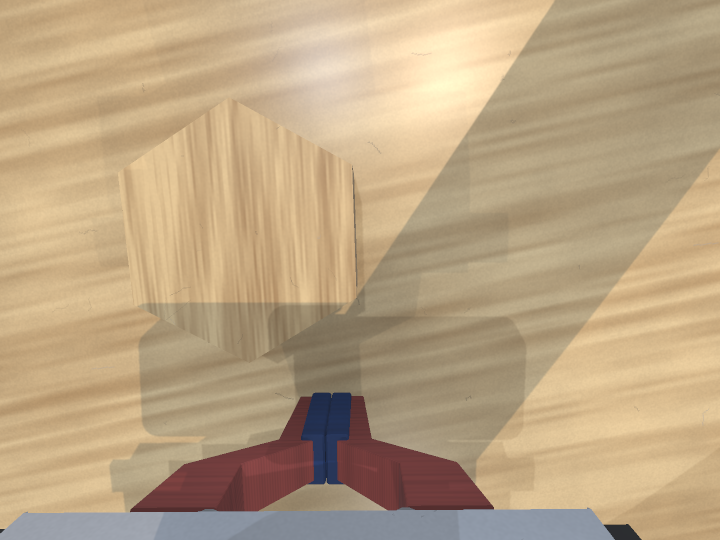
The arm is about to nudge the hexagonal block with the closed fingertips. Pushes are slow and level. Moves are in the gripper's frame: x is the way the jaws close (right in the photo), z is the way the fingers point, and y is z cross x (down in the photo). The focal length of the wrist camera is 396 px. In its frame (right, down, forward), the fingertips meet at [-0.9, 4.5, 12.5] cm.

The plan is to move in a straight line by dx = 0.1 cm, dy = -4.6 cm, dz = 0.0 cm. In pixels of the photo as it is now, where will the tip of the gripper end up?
[333, 269]

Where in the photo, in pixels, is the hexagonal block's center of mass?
[253, 233]

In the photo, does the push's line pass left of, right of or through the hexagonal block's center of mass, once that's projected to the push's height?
Right of it

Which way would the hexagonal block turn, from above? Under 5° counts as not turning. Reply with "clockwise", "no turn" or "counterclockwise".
counterclockwise
